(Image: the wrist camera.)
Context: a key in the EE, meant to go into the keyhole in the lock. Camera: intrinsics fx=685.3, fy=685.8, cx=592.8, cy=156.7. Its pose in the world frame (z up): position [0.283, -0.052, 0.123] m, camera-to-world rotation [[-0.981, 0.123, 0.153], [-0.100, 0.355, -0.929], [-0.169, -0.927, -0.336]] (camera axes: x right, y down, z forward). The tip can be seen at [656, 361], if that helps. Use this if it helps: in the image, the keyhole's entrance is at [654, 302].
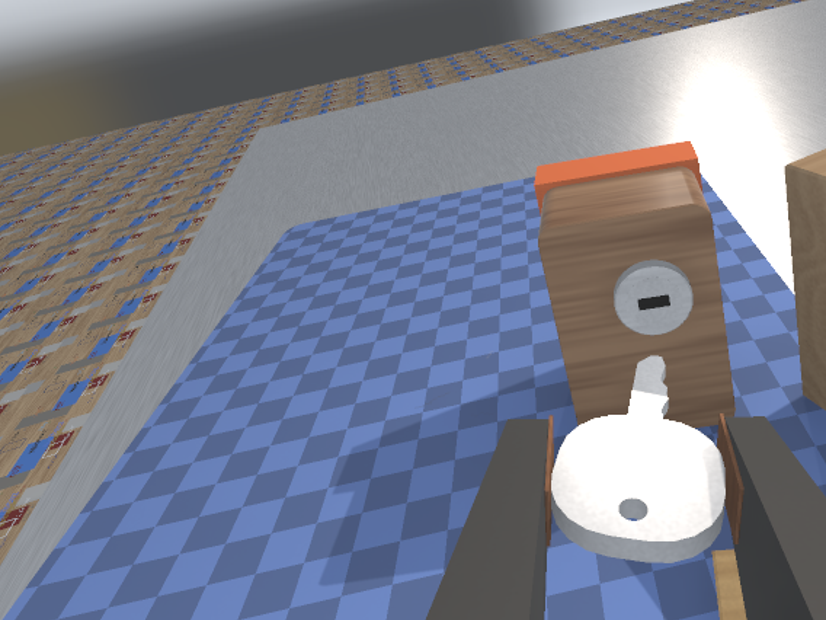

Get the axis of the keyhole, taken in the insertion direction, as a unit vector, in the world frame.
[0.12, -0.99, 0.00]
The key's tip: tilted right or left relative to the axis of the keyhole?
Right
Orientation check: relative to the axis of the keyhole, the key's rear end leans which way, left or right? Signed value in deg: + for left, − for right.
10
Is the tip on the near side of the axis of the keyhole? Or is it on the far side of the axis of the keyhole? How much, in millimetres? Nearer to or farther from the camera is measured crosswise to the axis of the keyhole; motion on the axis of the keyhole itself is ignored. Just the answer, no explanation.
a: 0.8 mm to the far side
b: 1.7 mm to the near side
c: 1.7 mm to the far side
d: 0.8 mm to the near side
d
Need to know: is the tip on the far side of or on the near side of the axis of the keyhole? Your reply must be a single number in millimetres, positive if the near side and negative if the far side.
0.8
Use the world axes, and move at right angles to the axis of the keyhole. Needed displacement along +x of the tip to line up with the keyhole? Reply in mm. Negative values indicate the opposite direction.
-1.6
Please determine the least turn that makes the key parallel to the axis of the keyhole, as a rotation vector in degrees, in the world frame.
[-5, -1, 10]
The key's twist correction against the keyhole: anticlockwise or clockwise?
The twist correction is anticlockwise.
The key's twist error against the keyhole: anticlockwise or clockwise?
The twist error is clockwise.
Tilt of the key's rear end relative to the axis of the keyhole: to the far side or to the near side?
Near side
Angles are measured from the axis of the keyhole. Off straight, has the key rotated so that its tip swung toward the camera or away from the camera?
Away from the camera
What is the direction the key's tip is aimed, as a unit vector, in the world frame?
[-0.05, -0.99, -0.09]
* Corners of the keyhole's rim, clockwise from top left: [637, 299], [668, 294], [670, 305], [639, 310]
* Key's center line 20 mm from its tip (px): [646, 430]
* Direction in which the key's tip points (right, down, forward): [0.17, -0.27, 0.95]
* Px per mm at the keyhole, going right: 4.6
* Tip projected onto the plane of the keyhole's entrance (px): [646, 300]
